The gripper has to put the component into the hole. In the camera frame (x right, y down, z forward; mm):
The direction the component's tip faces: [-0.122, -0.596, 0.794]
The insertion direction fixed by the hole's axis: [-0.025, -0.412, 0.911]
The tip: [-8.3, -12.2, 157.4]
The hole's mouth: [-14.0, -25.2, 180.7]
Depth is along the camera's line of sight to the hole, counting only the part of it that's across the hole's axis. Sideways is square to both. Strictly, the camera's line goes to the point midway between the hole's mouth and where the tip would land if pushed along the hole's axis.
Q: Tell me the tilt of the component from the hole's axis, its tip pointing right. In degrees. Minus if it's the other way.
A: -7

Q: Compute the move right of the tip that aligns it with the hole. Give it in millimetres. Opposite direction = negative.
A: -5.4

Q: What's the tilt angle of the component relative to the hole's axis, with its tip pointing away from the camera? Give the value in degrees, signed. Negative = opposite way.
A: -12

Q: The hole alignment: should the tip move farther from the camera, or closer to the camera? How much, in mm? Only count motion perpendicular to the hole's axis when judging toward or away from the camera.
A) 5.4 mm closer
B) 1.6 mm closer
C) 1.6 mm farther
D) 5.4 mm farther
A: B
